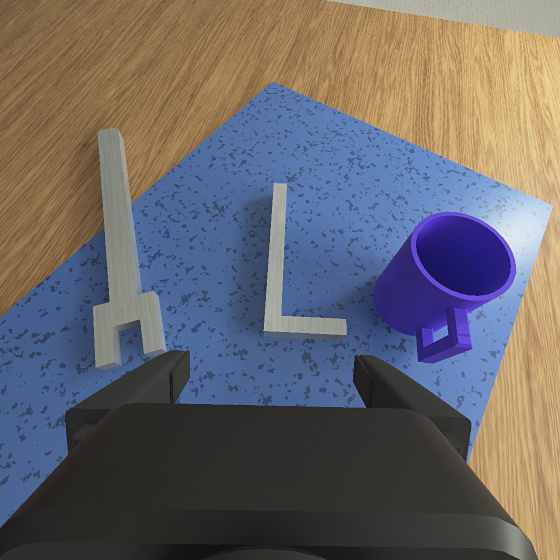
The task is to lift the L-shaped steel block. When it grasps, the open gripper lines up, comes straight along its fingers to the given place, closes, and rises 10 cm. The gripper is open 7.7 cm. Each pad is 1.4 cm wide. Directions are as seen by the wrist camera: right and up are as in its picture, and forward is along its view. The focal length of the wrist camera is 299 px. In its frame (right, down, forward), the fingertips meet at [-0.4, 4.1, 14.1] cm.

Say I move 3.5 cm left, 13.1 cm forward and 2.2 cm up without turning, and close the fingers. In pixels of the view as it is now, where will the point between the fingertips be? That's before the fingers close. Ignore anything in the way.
[237, 300]

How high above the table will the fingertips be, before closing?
0.8 cm

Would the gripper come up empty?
Yes.

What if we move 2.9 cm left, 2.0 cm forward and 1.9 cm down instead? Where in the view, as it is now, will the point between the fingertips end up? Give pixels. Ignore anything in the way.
[218, 389]

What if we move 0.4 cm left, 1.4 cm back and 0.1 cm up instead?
[262, 373]
